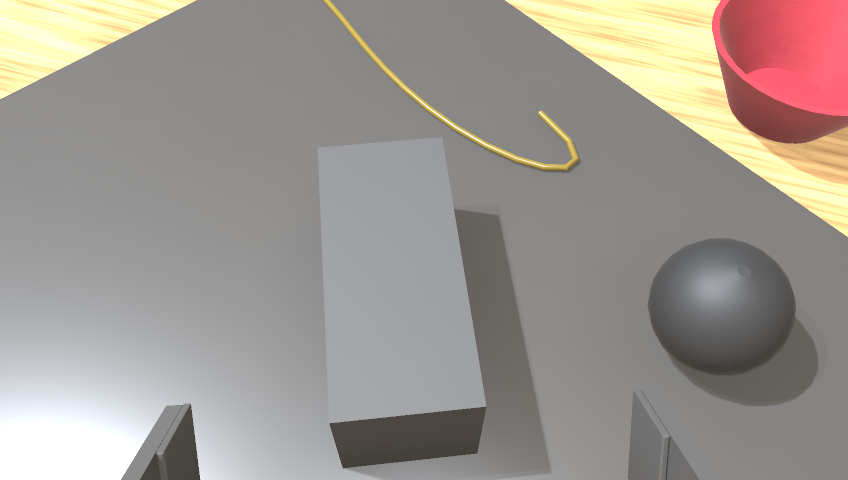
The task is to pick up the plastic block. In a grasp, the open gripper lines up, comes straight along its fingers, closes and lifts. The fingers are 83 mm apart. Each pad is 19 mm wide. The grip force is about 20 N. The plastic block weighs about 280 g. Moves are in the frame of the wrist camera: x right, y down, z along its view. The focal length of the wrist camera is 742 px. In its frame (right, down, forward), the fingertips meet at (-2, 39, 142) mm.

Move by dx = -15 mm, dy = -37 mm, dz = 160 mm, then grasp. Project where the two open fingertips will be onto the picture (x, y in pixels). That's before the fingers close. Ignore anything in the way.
(281, 246) and (485, 240)

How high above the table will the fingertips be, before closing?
34 mm

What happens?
It's held firmly, and lifts cleanly.

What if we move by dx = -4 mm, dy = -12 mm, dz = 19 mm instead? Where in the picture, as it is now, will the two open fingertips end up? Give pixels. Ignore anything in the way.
(206, 366) and (588, 354)
